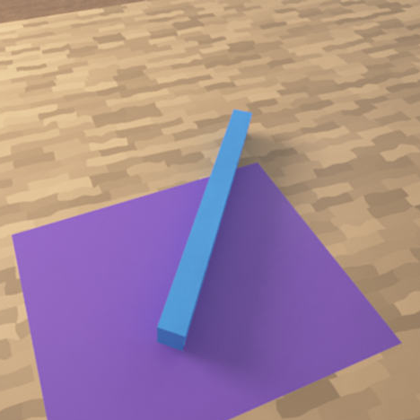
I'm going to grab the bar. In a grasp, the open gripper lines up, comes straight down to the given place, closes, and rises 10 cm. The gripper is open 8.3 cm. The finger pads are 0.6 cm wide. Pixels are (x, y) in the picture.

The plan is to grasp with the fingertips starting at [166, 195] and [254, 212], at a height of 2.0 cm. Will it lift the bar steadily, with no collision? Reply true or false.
true
